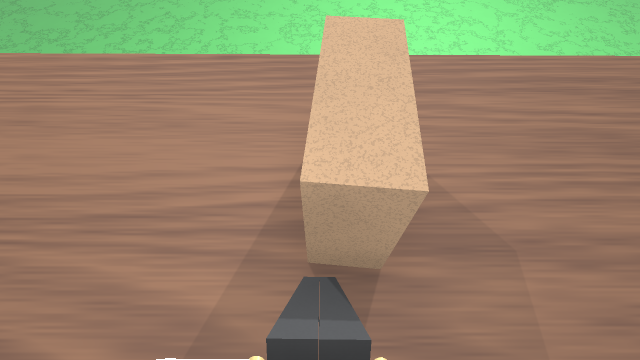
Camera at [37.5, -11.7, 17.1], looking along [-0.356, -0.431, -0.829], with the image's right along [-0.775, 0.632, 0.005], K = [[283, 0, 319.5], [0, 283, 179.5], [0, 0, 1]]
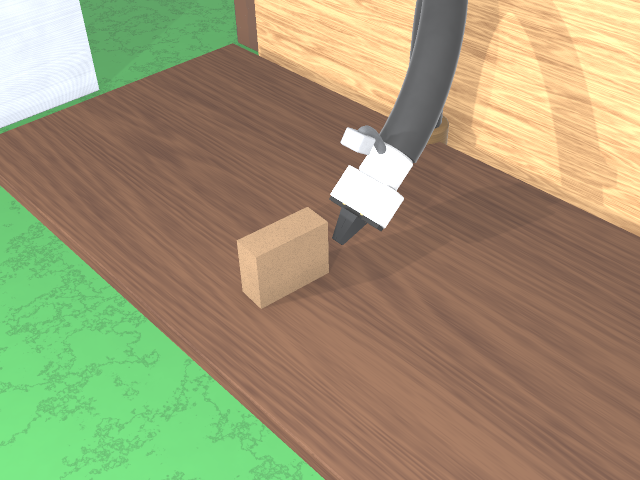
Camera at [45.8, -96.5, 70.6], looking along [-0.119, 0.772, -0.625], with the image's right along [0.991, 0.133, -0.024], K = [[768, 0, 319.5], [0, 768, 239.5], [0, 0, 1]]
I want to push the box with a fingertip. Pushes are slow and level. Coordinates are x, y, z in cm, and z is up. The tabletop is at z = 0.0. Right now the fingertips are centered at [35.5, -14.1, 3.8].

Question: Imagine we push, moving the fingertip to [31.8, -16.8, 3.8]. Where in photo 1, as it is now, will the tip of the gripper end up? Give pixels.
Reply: [341, 202]

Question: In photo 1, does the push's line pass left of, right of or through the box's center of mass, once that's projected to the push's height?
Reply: Through it

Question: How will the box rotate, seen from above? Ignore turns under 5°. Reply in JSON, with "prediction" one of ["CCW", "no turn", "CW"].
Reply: {"prediction": "no turn"}
